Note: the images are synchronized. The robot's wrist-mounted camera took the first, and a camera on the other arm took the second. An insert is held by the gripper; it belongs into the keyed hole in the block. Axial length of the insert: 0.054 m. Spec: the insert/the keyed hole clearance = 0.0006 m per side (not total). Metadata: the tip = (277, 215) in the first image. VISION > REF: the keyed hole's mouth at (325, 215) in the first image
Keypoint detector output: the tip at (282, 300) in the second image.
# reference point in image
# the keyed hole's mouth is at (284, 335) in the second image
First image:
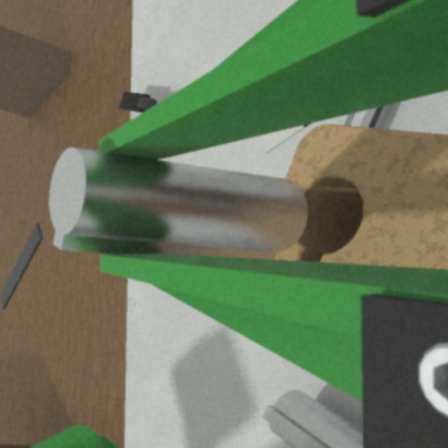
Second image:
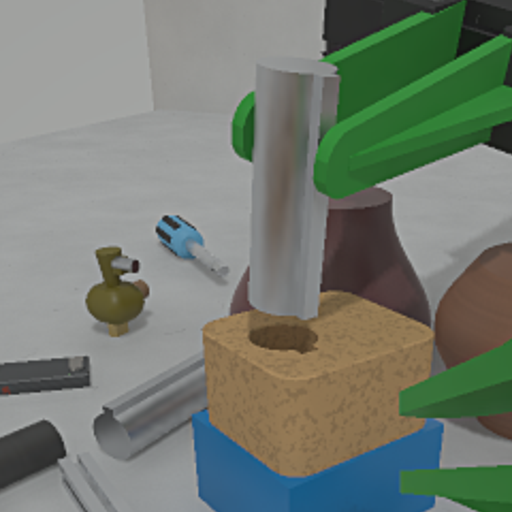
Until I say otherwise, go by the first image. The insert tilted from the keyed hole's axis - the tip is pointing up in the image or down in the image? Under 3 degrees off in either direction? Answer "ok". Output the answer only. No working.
up

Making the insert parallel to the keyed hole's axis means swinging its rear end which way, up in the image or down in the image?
up

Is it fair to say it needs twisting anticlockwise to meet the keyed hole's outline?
No

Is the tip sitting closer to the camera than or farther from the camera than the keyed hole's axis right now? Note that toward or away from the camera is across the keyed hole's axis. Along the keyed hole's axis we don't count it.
farther

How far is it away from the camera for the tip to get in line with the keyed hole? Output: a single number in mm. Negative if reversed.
-2.6
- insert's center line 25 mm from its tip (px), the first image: (188, 205)
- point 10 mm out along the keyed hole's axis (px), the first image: (294, 206)
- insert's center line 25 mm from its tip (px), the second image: (288, 203)
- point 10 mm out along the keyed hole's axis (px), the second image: (283, 300)
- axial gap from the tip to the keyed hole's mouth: 11.4 mm
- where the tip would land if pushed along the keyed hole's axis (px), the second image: (282, 341)
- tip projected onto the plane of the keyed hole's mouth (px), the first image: (312, 224)
